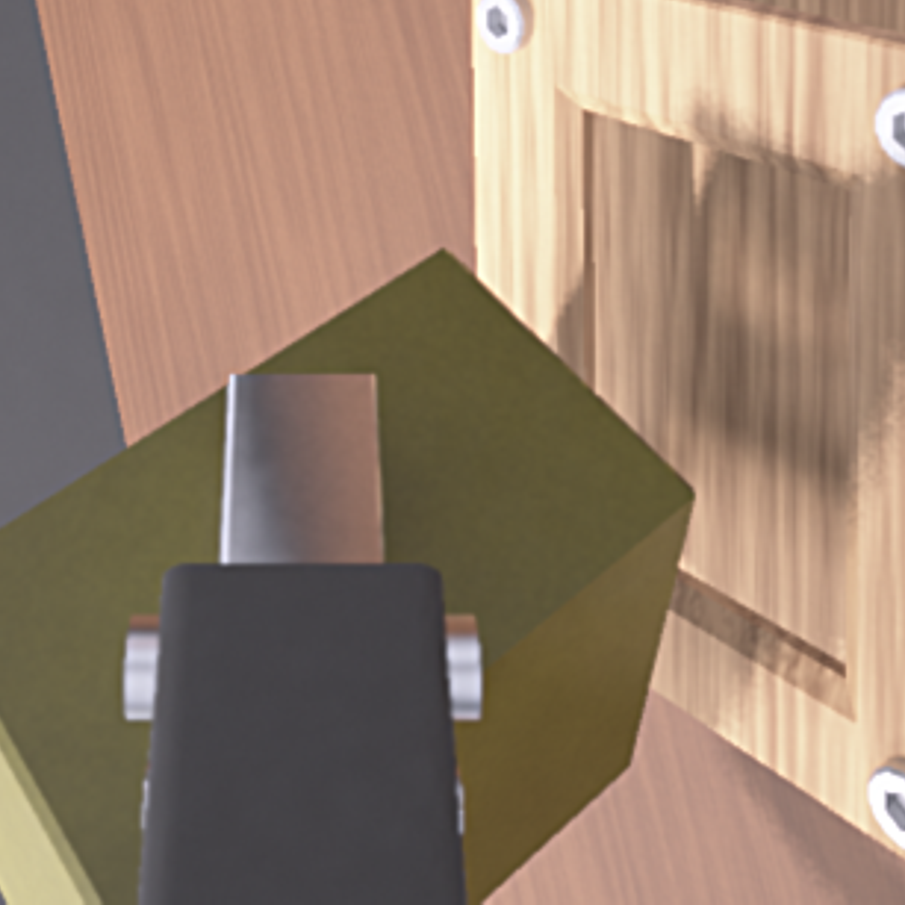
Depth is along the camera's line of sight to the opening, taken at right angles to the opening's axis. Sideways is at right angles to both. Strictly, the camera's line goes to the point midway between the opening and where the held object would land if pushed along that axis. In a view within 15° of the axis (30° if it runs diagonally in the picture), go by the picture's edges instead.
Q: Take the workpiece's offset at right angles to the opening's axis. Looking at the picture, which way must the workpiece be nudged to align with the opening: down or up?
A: Up

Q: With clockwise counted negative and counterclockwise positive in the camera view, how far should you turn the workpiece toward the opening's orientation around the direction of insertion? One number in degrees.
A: +23°

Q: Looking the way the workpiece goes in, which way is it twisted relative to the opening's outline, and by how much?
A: Clockwise, 23°

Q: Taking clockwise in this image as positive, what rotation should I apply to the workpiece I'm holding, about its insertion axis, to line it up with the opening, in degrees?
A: -23°

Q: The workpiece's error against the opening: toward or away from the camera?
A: Away

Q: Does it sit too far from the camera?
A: Yes.

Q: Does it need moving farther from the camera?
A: No.

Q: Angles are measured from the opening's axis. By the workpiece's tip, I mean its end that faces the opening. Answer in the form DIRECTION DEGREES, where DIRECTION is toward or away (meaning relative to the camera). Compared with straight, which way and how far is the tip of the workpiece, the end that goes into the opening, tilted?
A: toward 13

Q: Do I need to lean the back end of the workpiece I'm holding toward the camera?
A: Yes.

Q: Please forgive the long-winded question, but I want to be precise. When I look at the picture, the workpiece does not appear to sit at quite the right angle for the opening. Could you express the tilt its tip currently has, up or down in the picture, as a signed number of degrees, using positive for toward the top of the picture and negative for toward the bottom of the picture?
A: +9°
